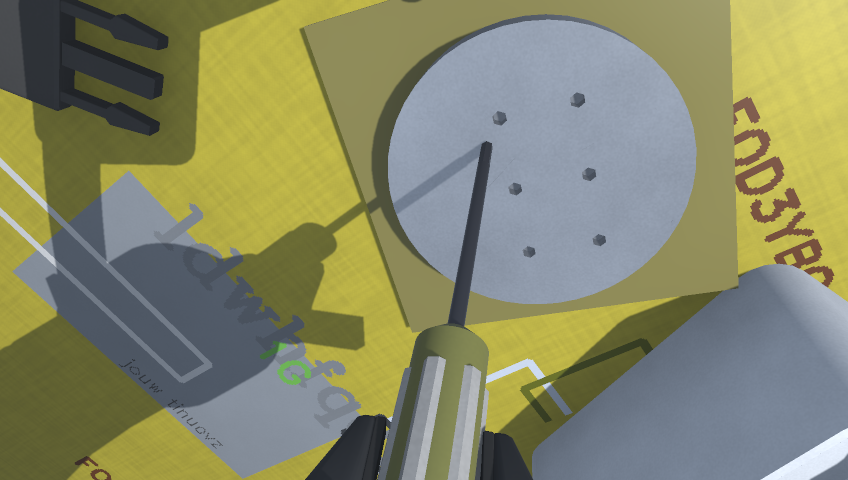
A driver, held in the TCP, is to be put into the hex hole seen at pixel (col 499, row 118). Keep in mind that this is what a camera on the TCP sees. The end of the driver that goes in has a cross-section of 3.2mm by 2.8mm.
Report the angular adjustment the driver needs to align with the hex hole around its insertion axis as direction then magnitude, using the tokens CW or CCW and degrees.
CCW 8
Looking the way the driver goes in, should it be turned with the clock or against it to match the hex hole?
Against it
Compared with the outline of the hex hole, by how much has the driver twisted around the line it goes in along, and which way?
Clockwise, 8°.
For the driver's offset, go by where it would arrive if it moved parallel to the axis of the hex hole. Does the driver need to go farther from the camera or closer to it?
Closer to the camera, by 7.7 mm.
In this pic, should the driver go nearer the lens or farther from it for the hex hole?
Nearer
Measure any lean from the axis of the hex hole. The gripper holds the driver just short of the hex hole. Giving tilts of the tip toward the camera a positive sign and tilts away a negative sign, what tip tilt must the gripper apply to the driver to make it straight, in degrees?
-14°
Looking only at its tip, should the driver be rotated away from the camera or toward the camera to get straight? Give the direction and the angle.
Away from the camera, 14°
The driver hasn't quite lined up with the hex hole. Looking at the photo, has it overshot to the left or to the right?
It has overshot to the left.
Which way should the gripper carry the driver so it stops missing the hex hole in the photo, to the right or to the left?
It should carry it to the right.
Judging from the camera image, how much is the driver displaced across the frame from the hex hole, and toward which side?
2.4 mm toward the left
